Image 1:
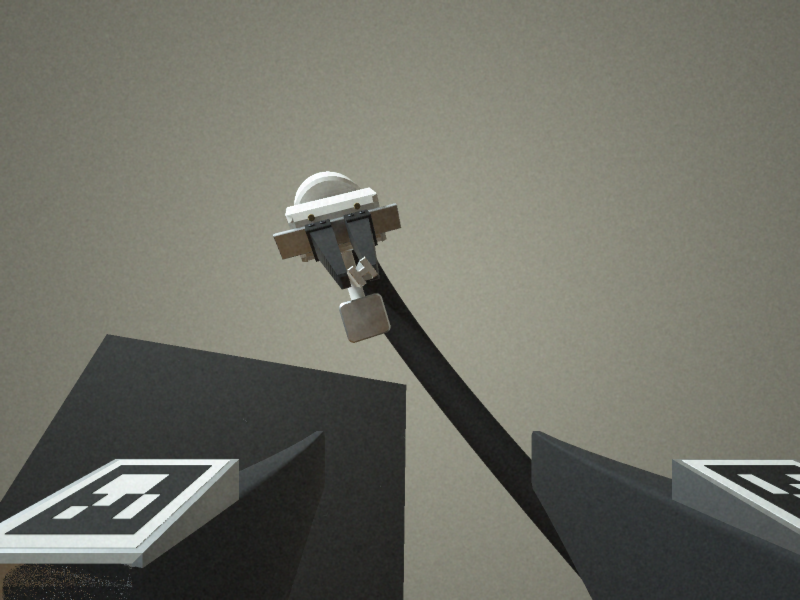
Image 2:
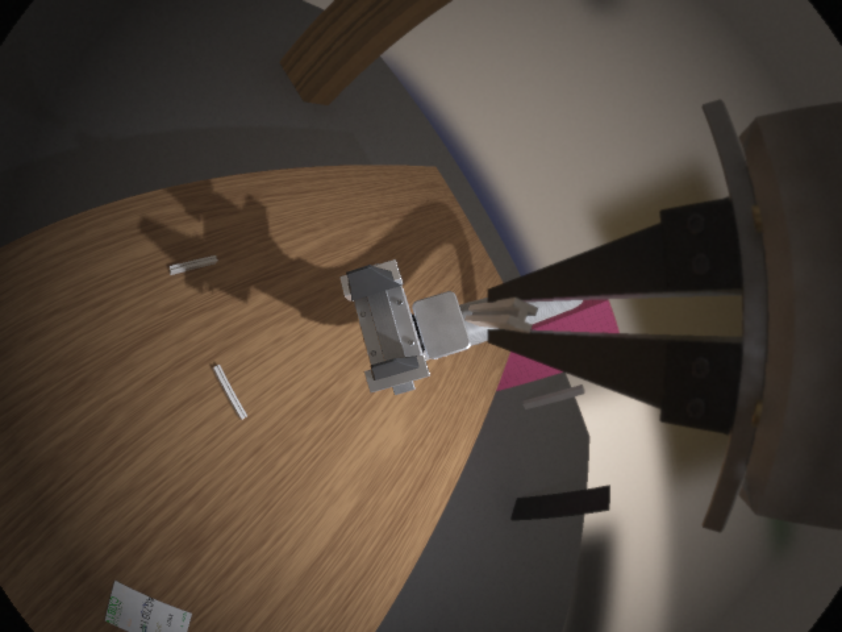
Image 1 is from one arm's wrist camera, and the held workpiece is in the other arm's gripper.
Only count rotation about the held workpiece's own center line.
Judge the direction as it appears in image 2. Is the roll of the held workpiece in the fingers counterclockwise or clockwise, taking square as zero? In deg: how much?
clockwise, 21 deg
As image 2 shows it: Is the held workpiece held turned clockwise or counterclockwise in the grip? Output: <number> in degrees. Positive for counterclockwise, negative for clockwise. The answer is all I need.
-21
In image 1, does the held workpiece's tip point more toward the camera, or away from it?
toward
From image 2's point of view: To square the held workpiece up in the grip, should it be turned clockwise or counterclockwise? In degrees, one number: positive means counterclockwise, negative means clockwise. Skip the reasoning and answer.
21
